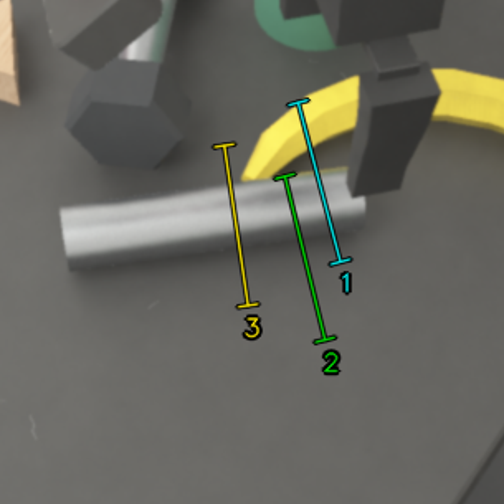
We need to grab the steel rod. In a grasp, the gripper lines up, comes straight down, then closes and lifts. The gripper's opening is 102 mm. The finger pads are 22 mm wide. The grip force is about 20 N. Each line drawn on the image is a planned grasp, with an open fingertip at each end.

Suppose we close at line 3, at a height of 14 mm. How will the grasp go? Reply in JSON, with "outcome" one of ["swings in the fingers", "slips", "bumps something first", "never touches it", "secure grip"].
{"outcome": "secure grip"}
